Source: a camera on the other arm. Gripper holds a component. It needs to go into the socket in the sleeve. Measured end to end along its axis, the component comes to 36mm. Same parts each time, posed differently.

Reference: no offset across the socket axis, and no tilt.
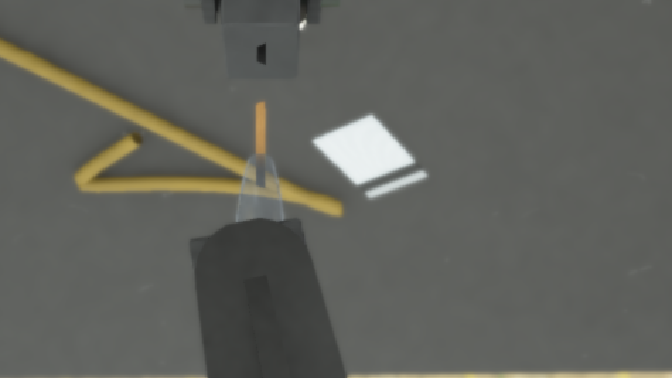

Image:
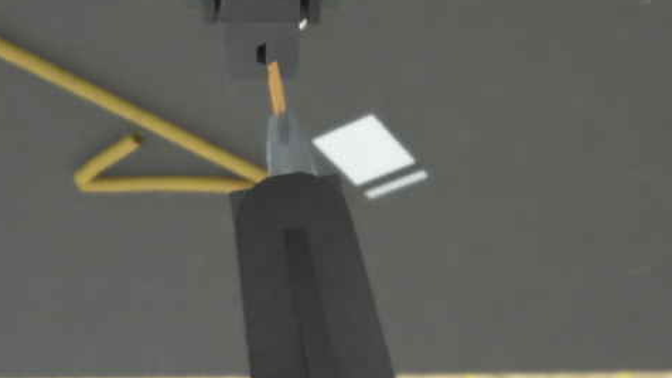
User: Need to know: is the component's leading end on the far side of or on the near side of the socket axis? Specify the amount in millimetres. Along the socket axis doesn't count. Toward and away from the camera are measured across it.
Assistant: 0.1 mm to the far side
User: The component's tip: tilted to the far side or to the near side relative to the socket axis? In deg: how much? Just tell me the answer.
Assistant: 1 degree to the far side

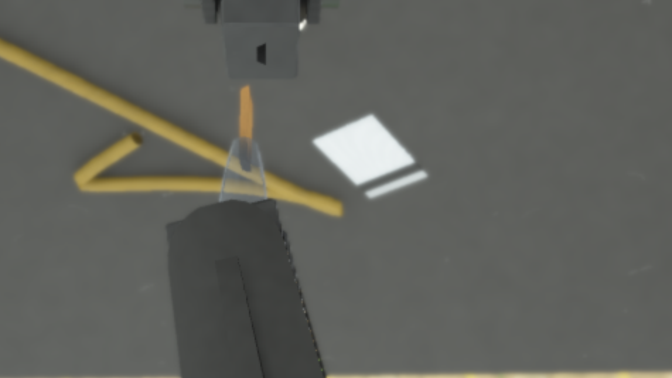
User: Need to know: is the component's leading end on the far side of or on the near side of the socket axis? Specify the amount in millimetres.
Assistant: 0.1 mm to the far side
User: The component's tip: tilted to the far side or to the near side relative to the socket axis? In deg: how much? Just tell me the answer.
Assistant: 1 degree to the far side

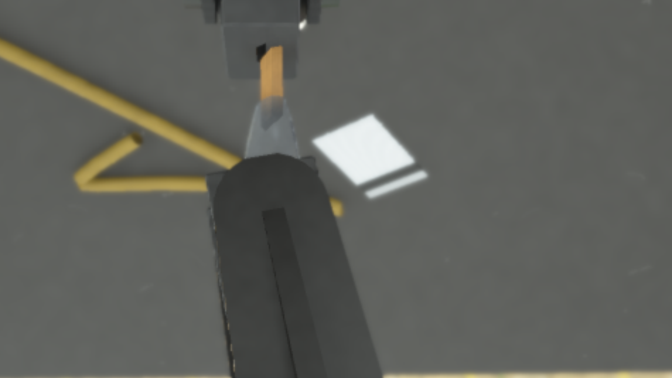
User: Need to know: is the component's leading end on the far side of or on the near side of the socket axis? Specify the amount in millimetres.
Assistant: 0.7 mm to the near side
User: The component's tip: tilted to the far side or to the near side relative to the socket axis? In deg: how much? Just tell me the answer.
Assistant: 0 degrees

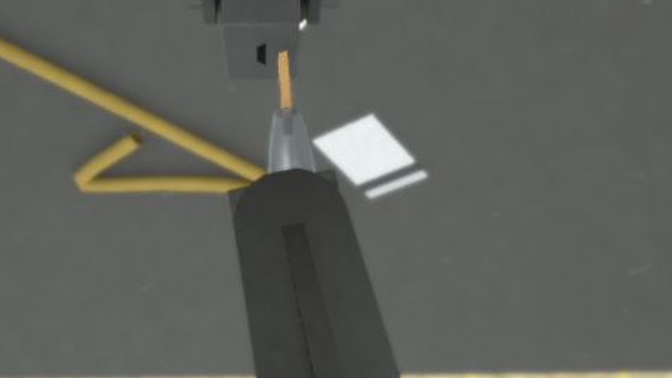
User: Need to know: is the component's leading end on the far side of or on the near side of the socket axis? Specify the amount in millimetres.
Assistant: 3.4 mm to the near side
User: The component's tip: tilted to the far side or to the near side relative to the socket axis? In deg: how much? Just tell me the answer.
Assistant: 13 degrees to the near side

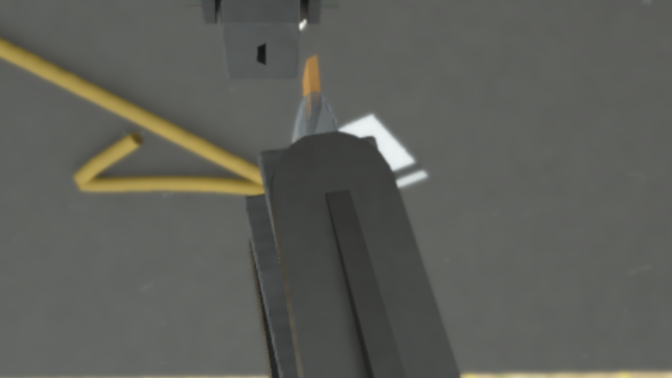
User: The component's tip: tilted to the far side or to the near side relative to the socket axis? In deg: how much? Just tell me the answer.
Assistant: 21 degrees to the far side

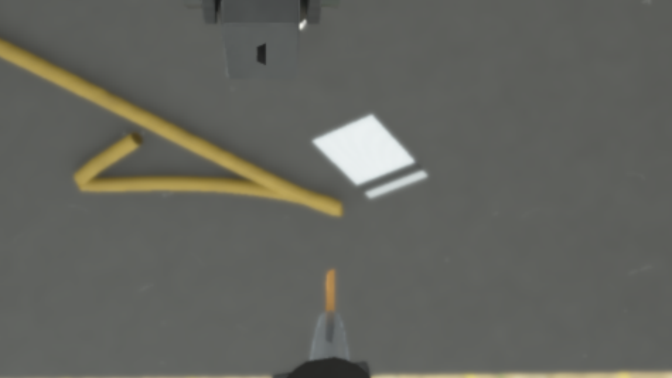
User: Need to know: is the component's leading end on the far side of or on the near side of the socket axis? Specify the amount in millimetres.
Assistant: 33.0 mm to the far side
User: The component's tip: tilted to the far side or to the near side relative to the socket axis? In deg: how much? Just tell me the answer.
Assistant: 16 degrees to the far side

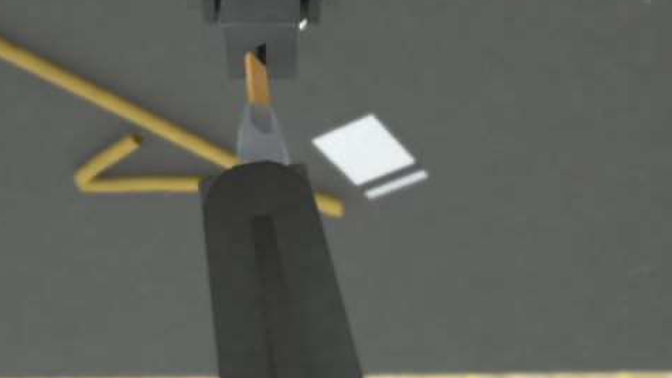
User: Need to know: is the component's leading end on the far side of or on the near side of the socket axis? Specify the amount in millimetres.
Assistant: 1.4 mm to the far side
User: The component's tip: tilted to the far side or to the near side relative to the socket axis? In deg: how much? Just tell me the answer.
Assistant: 1 degree to the near side
